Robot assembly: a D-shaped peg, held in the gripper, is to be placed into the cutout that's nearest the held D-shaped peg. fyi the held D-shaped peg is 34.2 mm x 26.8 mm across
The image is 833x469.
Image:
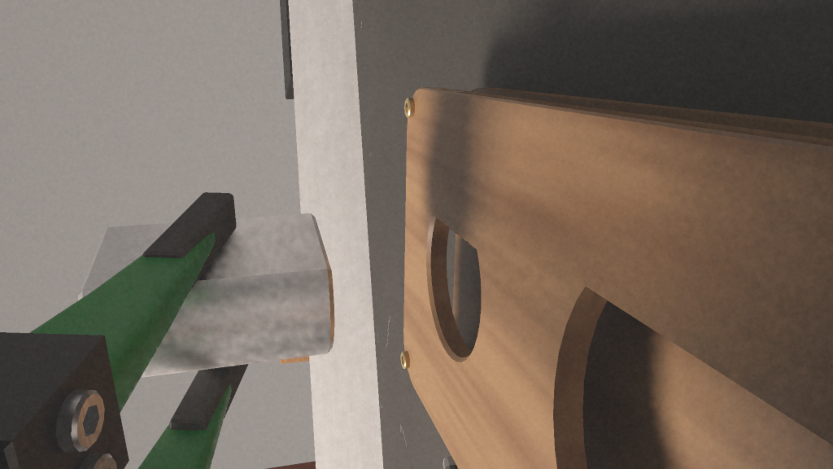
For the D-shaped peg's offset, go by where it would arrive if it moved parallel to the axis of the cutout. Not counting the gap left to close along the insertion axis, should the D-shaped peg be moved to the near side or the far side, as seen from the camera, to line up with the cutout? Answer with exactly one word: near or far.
near
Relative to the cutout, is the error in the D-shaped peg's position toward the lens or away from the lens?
Away from the lens
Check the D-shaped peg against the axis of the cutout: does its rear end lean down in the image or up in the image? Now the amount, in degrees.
Down, 1°
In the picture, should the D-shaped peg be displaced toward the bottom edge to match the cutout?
Yes
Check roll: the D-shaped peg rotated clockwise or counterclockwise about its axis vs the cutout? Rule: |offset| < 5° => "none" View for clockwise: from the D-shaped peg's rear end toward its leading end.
Clockwise
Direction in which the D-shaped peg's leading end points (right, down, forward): [0.96, -0.08, 0.26]
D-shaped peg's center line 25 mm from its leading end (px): [207, 288]
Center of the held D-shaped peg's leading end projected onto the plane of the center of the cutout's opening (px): [437, 268]
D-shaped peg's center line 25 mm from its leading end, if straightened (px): [207, 285]
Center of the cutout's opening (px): [450, 277]
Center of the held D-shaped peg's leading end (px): [323, 276]
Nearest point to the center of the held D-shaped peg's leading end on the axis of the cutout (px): [329, 287]
